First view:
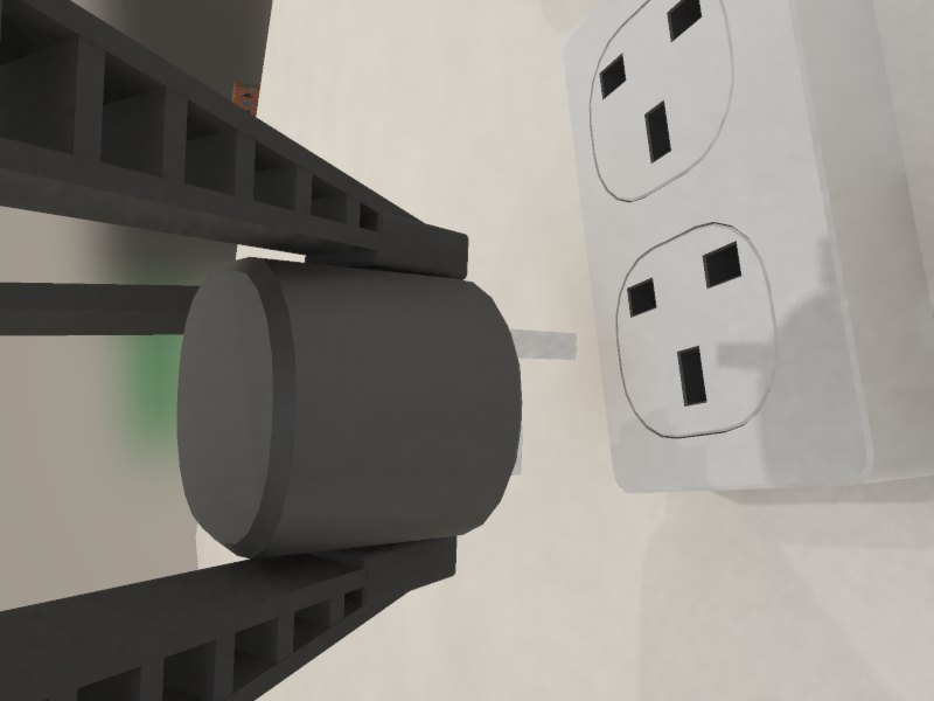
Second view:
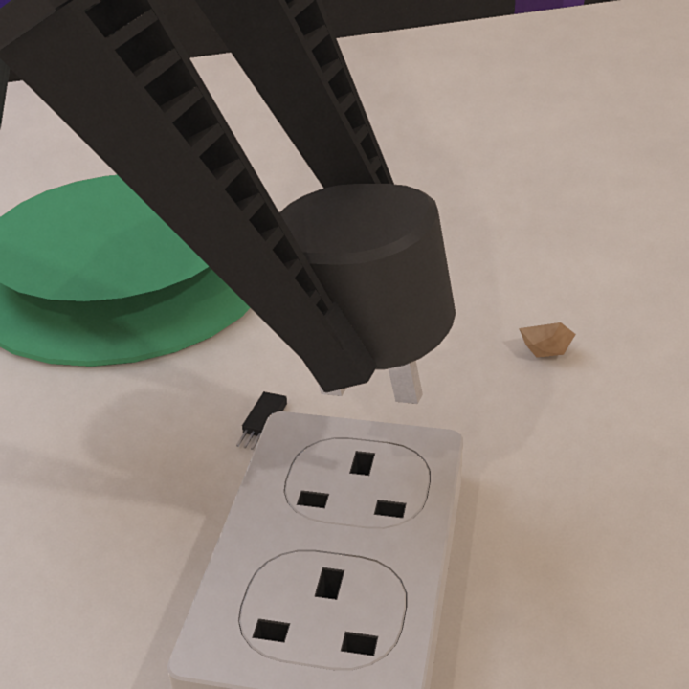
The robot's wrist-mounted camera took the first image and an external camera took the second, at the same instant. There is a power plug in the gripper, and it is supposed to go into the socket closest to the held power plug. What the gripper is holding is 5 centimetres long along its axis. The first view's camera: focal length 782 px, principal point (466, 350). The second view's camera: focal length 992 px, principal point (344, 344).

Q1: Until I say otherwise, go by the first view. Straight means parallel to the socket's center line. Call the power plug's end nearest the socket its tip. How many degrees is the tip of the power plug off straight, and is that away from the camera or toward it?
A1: 10°, away from the camera
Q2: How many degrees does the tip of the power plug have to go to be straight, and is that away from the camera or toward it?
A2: 10°, toward the camera
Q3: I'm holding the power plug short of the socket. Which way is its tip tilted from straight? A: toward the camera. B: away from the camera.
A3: B
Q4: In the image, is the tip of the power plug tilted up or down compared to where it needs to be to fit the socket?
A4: down
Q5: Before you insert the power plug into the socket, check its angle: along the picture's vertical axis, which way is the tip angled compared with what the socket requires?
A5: Down
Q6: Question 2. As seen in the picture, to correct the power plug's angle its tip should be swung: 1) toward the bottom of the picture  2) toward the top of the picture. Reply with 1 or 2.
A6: 2
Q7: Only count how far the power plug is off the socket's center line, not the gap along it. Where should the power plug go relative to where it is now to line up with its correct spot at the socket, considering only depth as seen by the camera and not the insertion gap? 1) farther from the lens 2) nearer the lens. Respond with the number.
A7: 2
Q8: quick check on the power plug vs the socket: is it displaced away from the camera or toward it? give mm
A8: away from the camera, 4.6 mm
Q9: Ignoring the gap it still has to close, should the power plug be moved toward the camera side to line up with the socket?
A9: Yes
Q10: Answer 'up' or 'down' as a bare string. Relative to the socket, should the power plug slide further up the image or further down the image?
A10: up
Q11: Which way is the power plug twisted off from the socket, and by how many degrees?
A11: Clockwise, 11°
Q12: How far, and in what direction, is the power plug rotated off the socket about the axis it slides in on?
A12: 11 degrees clockwise
